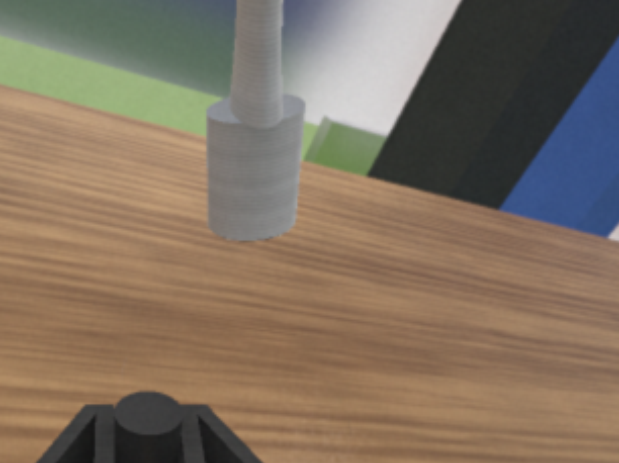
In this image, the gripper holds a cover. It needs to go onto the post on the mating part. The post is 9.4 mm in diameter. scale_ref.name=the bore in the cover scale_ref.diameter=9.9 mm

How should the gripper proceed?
Swing the cover's back end 6 deg right, pivoting on its leading end. Move the cover 12 mm left and 37 mm to the near side. Then push it straight on.

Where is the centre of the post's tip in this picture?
[148, 412]

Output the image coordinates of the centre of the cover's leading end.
[251, 222]

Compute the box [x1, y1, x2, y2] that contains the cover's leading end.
[207, 204, 295, 242]

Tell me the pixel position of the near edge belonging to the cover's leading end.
[250, 242]

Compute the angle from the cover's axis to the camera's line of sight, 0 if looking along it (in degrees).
66 deg

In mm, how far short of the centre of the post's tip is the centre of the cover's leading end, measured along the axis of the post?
12 mm

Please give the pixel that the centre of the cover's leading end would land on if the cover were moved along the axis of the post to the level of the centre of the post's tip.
[241, 286]

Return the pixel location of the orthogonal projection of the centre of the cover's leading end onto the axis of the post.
[152, 339]

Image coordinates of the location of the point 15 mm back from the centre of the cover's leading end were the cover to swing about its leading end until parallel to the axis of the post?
[266, 123]
